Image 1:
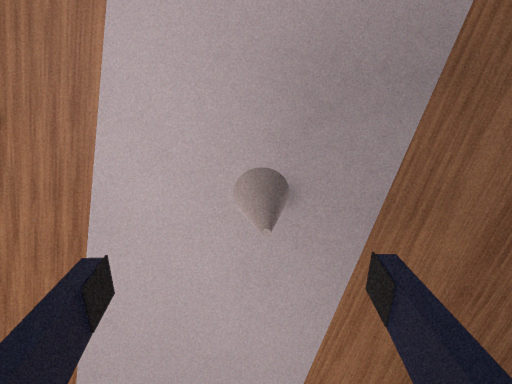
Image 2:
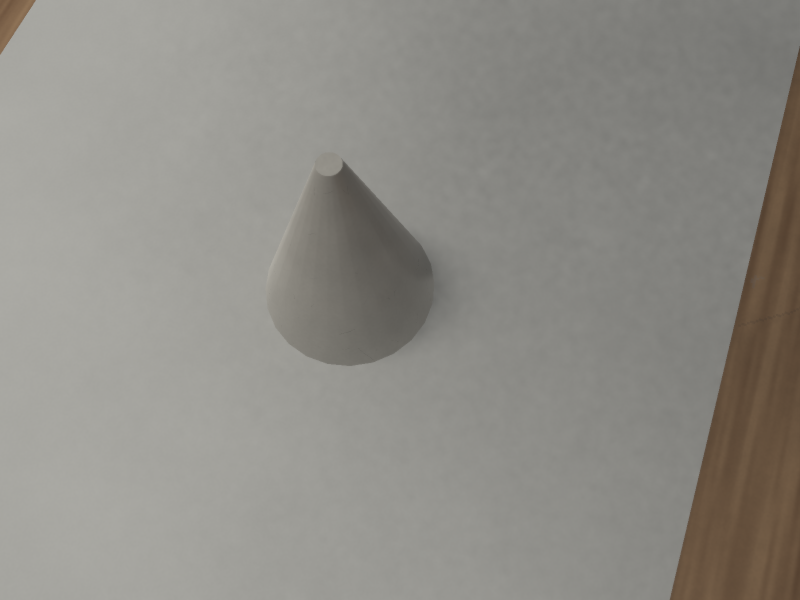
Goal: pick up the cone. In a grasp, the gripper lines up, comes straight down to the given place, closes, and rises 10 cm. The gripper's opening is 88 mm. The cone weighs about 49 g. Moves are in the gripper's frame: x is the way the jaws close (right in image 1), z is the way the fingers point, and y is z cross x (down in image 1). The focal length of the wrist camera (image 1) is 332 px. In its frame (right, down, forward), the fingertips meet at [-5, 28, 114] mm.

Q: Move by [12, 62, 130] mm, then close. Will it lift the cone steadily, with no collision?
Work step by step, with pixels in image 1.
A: Open fingertips: [202, 237] and [315, 236]
Their height above the table: 50 mm
Way in: clear.
The fingers overlap it by 7 mm from their tips.
They only catch its edge, so the first finger pushes it aside.
Answer: No.

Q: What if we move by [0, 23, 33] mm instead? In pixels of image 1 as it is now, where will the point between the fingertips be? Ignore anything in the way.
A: [242, 270]

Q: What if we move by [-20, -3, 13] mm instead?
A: [187, 246]
